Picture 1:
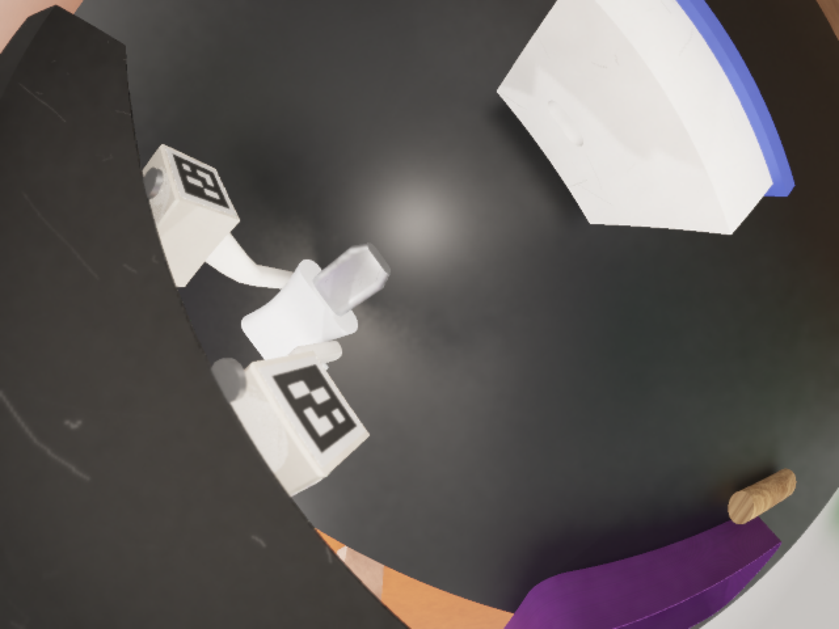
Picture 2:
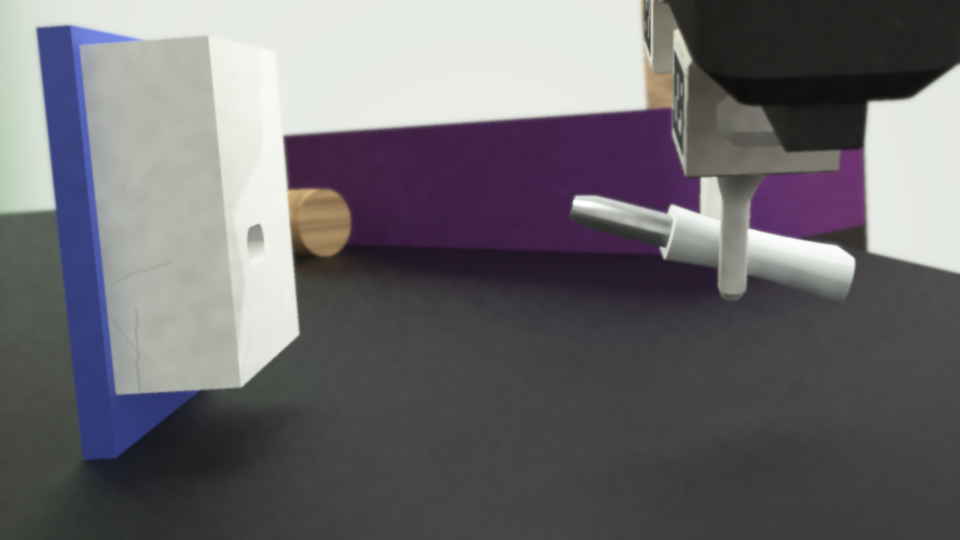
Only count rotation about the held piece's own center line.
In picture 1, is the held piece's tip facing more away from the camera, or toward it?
Toward

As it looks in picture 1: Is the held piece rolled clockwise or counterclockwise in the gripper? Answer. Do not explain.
Counterclockwise

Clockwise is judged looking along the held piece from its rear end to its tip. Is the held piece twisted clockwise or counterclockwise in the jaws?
Clockwise
